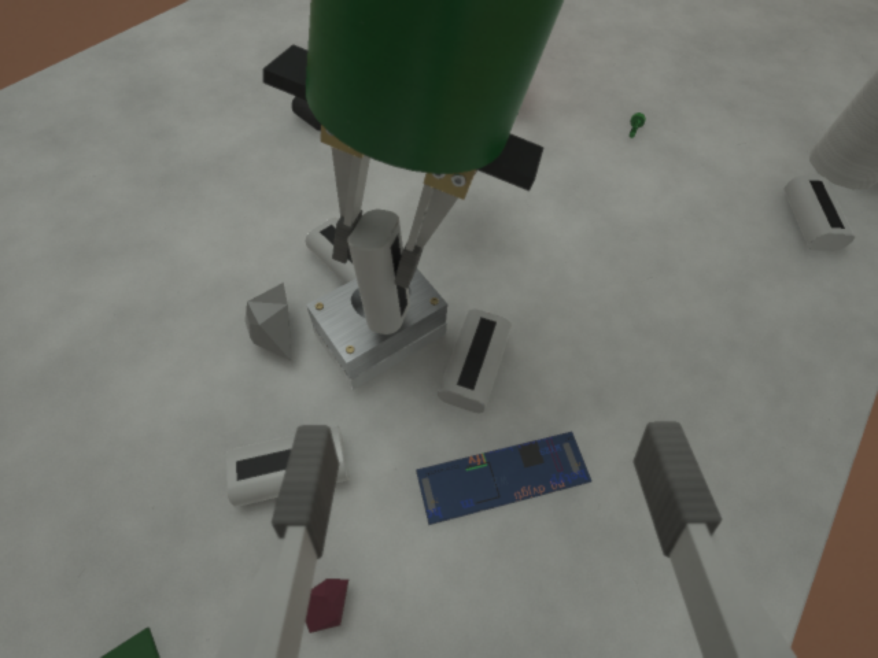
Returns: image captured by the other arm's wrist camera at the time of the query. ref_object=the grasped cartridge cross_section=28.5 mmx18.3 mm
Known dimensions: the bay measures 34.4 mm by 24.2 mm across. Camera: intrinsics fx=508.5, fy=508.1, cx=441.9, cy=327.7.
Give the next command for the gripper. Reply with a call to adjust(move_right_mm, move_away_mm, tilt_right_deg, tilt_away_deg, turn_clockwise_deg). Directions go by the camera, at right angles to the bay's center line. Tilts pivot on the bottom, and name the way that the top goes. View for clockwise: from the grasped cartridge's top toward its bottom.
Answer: adjust(-3.6, 19.8, 4, -10, 37)
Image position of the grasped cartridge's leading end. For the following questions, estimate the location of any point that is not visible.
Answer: (389, 314)
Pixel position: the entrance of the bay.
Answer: (381, 295)
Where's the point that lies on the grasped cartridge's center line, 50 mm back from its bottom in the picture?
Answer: (376, 241)
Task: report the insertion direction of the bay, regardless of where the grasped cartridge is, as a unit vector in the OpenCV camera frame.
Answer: [-0.05, 0.51, 0.86]
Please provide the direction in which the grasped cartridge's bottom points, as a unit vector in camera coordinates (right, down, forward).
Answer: [0.04, 0.65, 0.76]
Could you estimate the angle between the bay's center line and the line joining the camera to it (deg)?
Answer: 34 degrees
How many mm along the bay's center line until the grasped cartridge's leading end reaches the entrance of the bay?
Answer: 11.3 mm
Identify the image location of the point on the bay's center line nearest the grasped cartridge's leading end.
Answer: (379, 284)
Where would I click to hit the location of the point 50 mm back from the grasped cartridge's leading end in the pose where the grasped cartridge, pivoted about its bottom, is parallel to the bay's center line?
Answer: (384, 254)
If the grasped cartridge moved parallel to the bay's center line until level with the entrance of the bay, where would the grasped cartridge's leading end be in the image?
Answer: (390, 325)
